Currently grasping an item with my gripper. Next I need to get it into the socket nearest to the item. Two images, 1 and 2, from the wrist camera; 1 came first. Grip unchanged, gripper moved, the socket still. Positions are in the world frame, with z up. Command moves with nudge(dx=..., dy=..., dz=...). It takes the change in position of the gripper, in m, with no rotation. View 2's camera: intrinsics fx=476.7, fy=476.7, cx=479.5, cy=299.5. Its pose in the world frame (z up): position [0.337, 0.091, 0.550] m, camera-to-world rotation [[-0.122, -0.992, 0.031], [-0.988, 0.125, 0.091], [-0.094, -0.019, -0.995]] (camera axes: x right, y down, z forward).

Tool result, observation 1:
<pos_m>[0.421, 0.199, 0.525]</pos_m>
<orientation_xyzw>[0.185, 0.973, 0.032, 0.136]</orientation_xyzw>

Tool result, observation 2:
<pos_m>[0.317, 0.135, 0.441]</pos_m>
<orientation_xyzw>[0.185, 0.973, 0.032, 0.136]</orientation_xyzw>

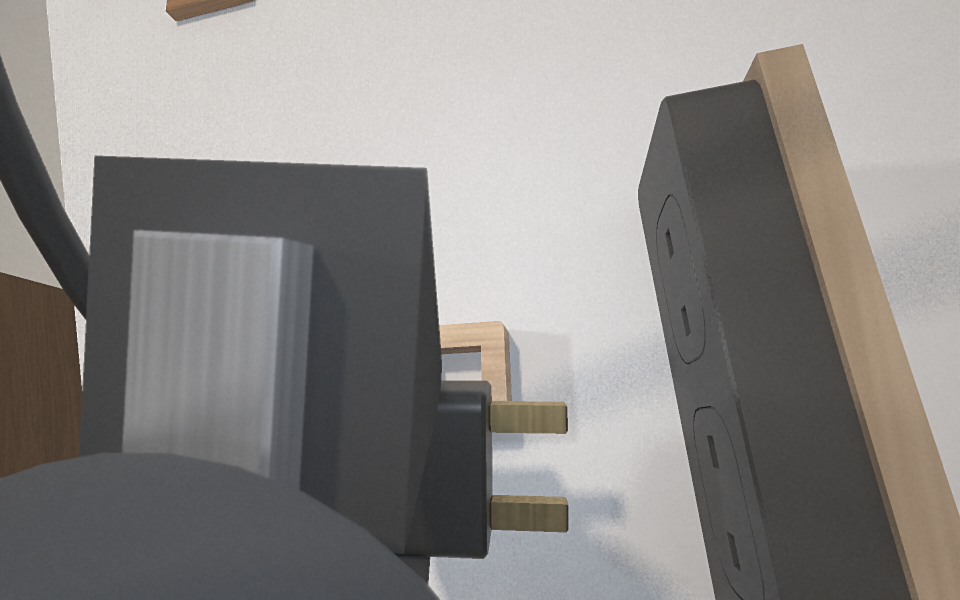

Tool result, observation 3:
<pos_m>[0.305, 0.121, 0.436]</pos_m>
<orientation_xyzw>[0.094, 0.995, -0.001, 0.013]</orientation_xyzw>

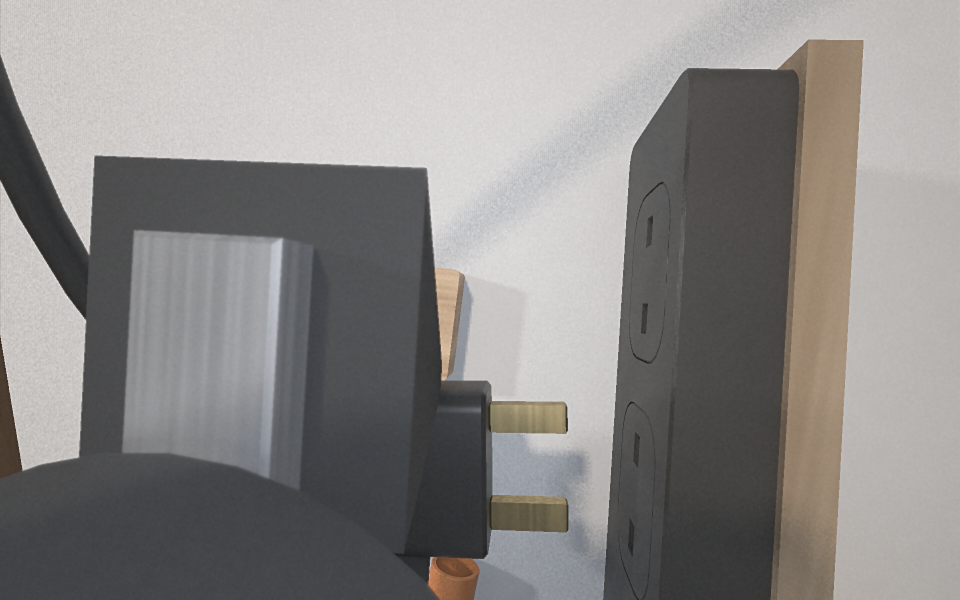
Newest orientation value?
[0.094, 0.995, -0.001, 0.013]
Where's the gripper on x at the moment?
0.305 m
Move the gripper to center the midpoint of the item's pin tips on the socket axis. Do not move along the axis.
nudge(dx=-0.009, dy=0.002, dz=-0.014)
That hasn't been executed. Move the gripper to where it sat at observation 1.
nudge(dx=0.116, dy=0.078, dz=0.089)
